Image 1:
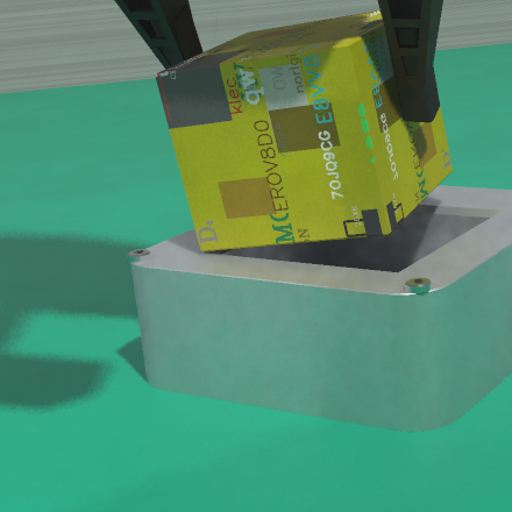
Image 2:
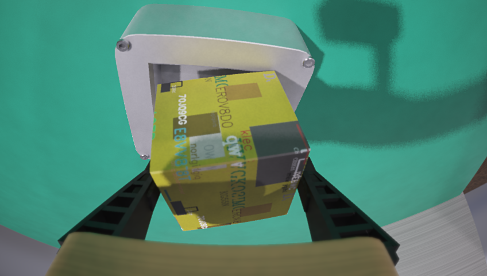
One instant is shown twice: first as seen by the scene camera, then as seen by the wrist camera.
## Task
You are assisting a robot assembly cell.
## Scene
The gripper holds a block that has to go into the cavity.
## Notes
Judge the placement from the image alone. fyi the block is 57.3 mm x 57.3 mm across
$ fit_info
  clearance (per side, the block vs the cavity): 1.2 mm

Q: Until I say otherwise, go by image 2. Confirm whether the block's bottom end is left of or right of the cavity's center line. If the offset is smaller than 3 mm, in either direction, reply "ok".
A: right
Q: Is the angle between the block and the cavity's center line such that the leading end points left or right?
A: left
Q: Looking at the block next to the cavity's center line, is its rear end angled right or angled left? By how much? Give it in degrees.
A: 6° right
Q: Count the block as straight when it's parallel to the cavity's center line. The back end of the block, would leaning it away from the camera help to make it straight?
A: Yes
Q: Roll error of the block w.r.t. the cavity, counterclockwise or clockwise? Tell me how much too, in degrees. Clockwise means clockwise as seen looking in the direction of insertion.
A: 10° counterclockwise
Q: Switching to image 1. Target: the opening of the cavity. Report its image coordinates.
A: (356, 231)
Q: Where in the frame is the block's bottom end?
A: (331, 210)
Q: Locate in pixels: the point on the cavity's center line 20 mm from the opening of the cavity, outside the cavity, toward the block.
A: (351, 163)
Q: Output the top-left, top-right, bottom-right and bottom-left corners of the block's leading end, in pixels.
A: (201, 252), (284, 190), (453, 172), (389, 235)
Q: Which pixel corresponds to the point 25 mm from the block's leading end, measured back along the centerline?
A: (313, 127)
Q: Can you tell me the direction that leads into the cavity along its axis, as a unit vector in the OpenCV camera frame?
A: [0.07, 0.95, 0.30]
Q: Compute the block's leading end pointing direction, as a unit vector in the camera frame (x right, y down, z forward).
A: [0.20, 0.93, 0.31]
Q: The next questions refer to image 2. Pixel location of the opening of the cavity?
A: (207, 111)
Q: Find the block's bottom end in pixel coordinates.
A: (219, 118)
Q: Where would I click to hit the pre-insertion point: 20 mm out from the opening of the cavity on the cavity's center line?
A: (206, 139)
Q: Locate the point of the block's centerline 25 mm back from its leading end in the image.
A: (225, 153)
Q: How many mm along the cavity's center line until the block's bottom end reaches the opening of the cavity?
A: 6.0 mm
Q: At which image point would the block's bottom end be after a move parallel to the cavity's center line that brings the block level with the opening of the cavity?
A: (219, 110)
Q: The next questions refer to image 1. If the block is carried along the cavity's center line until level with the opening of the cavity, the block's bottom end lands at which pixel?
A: (333, 230)
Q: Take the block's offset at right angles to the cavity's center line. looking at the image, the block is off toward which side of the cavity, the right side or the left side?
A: the left side
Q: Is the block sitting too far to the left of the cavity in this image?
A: Yes
